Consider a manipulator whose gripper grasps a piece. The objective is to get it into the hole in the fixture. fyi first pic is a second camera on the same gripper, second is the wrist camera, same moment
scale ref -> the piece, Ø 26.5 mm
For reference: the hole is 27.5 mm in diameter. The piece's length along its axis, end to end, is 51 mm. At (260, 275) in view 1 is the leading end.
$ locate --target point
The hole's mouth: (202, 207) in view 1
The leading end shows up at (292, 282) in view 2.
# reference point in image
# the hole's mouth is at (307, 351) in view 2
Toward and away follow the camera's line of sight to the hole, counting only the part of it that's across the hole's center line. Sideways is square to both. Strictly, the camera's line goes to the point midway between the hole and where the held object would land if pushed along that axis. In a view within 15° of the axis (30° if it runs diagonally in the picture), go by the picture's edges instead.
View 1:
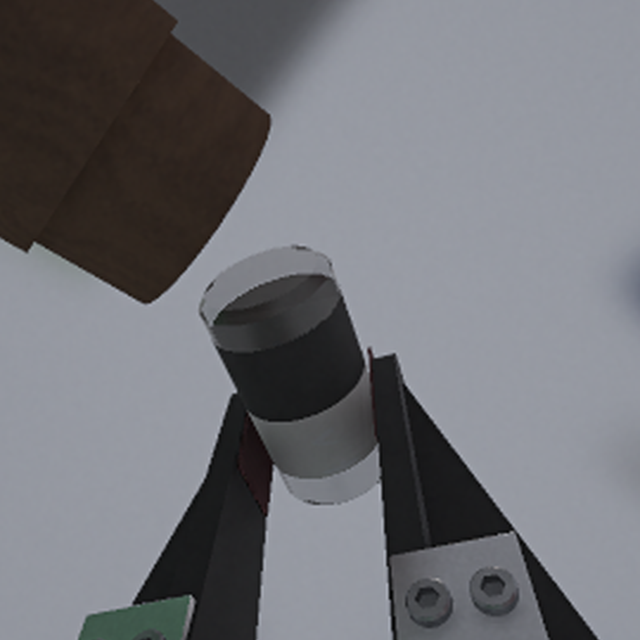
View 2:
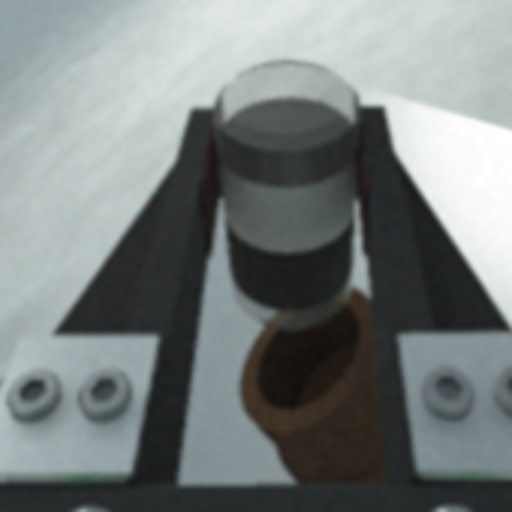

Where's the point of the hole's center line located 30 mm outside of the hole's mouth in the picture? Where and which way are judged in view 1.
(337, 301)
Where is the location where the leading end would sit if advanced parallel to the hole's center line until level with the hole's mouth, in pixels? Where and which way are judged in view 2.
(331, 330)
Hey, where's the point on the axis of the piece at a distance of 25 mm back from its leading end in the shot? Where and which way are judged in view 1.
(303, 378)
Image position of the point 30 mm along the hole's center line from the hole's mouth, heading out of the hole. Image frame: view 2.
(232, 264)
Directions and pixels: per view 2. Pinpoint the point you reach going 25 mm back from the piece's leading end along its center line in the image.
(289, 199)
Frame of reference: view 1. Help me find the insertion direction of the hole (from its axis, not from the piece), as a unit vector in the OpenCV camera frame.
[-0.75, -0.49, -0.45]
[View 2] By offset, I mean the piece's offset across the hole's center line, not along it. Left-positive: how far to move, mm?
7.1 mm
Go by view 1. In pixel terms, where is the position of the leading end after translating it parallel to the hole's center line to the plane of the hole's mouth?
(183, 224)
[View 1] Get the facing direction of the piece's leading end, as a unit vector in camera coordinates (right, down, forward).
[-0.30, -0.80, -0.51]
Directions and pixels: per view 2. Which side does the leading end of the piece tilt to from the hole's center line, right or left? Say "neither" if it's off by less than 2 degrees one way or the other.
left
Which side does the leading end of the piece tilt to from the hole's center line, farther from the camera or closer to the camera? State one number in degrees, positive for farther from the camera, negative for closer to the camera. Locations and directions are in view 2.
23
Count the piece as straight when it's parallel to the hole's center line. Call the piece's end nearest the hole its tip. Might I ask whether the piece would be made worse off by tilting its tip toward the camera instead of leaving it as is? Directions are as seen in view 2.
No
